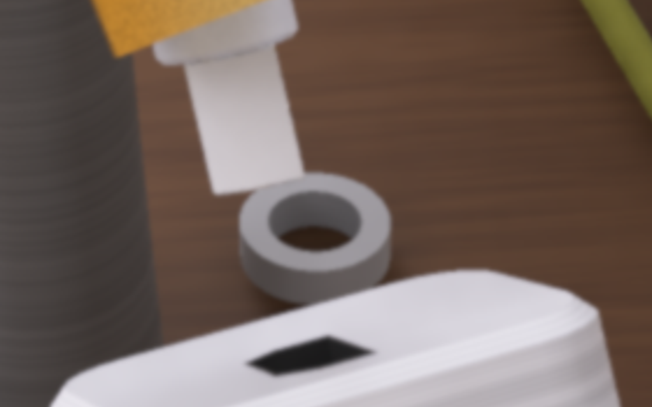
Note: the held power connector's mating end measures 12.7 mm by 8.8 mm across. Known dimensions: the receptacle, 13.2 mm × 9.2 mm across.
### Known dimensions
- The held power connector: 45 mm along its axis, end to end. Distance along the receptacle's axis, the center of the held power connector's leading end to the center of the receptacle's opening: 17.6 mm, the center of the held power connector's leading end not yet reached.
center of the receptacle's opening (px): [306, 357]
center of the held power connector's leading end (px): [258, 179]
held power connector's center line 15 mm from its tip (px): [223, 30]
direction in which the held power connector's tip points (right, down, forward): [0.23, 0.97, 0.03]
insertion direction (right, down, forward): [0.23, 0.97, 0.03]
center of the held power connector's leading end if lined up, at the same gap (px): [265, 181]
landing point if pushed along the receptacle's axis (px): [299, 354]
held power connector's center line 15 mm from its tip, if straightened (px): [223, 30]

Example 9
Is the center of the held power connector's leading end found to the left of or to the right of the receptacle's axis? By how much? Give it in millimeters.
left, 1 mm

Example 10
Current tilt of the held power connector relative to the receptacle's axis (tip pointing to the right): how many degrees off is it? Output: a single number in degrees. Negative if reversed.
0

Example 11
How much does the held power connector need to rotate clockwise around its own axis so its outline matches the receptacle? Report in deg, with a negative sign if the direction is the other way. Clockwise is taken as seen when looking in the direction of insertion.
-18

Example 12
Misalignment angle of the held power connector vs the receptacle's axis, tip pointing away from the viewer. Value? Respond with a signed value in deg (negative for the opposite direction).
0
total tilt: 0 degrees
